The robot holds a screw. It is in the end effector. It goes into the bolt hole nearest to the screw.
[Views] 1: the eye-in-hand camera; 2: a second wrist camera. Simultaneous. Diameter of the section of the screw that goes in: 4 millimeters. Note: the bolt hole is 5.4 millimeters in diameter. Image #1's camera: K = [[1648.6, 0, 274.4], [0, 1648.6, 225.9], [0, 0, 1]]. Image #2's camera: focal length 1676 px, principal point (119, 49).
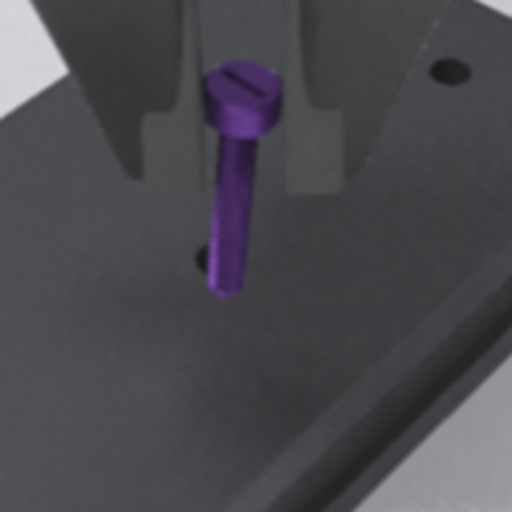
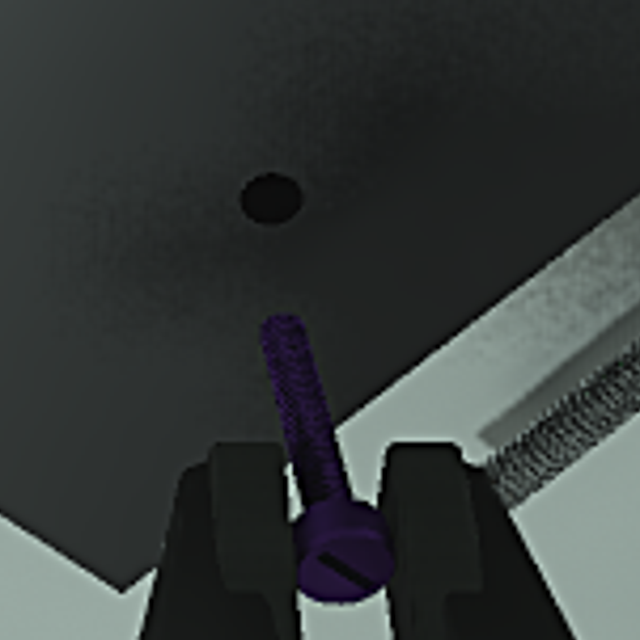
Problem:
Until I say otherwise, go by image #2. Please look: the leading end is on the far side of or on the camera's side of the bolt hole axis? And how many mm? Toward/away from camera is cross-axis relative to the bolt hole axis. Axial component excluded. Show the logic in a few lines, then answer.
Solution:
Image #2: leading end at (281, 329), bolt hole at (271, 199)
Image #1: leading end at (225, 283), bolt hole at (218, 258)
Let g be the gap along the axis, d the offset away from image #2's camera, and s the offset to the right in image #2
s ≈ -0.6 mm
In image #2 it looks 11.0 mm out along the axis: 0.57 g + 0.82 d = 11.0
In image #1 it looks -2.6 mm out along the axis: 0.7 g - 0.71 d + 0.09 s = -2.6
Solving: g = 5.8 mm, d = 9.4 mm
Final answer: 9.4 mm to the far side

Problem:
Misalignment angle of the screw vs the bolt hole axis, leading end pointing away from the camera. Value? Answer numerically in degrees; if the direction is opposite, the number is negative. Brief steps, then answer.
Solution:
If it were straight, the screw would be seen about 39° from end-on
It's seen about 40° from end-on
Its tail end leans 40 - 39 = 1° away from the camera, so its leading end points towards the camera
Final answer: -1

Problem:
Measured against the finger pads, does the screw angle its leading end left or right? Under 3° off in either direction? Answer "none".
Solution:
Left

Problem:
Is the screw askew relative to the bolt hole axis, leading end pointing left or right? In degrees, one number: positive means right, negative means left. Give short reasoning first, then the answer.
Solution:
Leading end at (281, 329)
20 mm back along its center line: (327, 500)
If it were straight, that would be at (304, 500)
The difference has a component of 22.3 px right
At about 13.6 px/mm, that's 22.3 / 13.6 = 1.6 mm
Its tail end leans asin(1.6 / 20) = 5° that way, so its leading end points left
Final answer: -5
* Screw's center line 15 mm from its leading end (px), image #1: (234, 177)
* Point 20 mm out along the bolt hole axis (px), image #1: (214, 121)
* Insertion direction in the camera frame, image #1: [0.00, 0.71, 0.71]
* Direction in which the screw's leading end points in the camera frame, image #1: [-0.08, 0.71, 0.70]
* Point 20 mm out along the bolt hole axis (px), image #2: (293, 351)
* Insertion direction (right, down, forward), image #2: [0.00, -0.49, 0.87]
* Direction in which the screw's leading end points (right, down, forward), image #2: [-0.08, -0.49, 0.87]
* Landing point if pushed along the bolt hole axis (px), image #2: (276, 286)
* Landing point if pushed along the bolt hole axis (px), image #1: (226, 321)

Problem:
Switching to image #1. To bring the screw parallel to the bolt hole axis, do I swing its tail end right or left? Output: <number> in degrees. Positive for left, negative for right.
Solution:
5

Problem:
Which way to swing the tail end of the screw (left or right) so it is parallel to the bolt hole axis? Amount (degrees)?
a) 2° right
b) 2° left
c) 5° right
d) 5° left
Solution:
d
